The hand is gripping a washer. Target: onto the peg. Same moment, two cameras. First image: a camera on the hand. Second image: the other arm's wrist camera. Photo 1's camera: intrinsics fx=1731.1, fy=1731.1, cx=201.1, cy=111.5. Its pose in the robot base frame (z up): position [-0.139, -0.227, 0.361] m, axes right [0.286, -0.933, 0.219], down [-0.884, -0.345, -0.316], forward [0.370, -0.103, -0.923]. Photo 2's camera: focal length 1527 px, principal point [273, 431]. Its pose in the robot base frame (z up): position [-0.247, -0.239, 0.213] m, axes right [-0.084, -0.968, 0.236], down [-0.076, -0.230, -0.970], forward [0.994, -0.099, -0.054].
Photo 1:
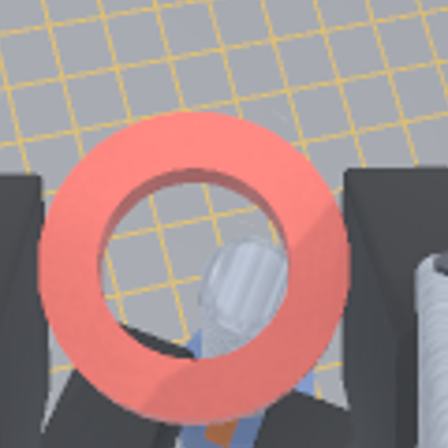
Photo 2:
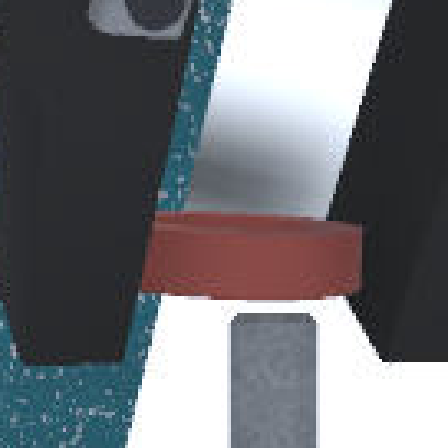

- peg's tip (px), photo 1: [250, 281]
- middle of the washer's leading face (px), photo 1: [195, 273]
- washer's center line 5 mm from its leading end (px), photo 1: [194, 264]
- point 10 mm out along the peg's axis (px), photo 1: [252, 246]
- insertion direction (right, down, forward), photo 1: [0.01, 0.39, 0.92]
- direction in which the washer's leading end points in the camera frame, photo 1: [0.01, 0.25, 0.97]
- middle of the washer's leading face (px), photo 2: [227, 282]
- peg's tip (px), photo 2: [273, 312]
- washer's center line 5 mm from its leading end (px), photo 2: [229, 232]
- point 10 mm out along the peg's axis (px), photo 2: [273, 211]
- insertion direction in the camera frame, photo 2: [0.00, 1.00, 0.08]
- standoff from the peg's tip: 2.9 mm
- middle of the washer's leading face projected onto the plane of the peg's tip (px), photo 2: [227, 312]
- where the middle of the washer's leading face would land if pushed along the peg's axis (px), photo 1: [195, 283]

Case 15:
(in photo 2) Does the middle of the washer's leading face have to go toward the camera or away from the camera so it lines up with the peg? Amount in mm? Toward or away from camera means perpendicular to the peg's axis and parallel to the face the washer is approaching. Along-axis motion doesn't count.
away, 1.9 mm

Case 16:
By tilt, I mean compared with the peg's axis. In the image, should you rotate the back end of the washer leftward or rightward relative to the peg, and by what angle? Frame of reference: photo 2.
Leftward, 3°

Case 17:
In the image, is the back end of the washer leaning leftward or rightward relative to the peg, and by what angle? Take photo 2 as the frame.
Rightward, 3°

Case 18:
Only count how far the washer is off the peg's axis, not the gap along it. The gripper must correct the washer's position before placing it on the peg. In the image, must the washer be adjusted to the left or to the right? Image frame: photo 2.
To the right

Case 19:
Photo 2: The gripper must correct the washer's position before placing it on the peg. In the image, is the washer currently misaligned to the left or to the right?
To the left

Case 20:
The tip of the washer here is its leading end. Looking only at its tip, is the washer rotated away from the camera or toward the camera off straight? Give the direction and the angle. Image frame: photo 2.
Away from the camera, 8°

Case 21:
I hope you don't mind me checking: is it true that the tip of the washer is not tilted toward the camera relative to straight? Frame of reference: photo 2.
Yes
